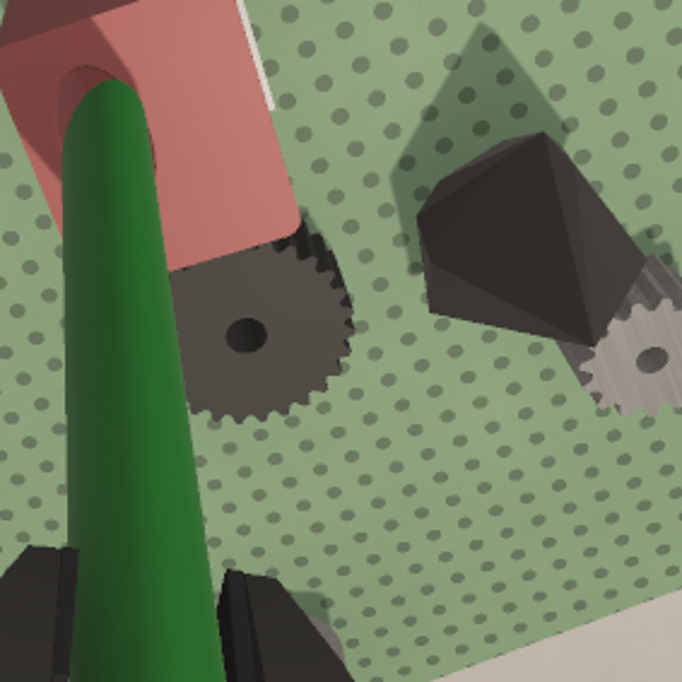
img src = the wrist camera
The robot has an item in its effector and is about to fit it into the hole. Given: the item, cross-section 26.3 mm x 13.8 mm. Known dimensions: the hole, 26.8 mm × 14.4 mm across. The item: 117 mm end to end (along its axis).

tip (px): (104, 151)
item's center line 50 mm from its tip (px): (118, 342)
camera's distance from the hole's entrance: 20.2 cm
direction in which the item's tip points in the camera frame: [-0.06, -0.56, 0.82]
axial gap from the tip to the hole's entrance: 4 mm
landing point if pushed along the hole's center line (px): (104, 141)
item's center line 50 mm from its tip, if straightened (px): (101, 310)
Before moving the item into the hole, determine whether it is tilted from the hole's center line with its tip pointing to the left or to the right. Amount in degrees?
left, 3°
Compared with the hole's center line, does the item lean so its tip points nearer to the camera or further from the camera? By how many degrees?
nearer, 6°
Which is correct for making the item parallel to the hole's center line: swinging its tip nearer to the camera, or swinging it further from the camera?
further
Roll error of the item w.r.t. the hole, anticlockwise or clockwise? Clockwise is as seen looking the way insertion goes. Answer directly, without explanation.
clockwise
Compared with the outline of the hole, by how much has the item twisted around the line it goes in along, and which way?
Clockwise, 28°.
